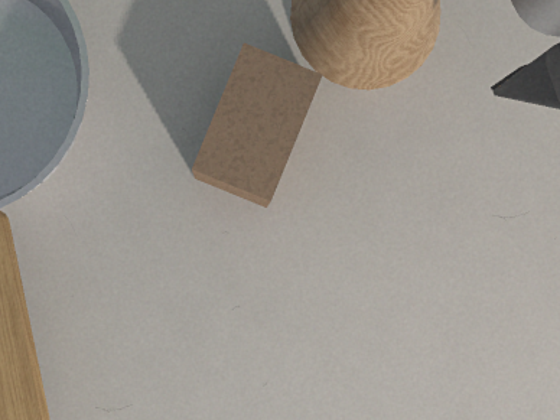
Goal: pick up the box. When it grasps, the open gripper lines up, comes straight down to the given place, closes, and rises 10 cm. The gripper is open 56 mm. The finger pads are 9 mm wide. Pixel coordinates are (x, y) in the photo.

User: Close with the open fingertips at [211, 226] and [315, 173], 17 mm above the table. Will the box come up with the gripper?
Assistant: No
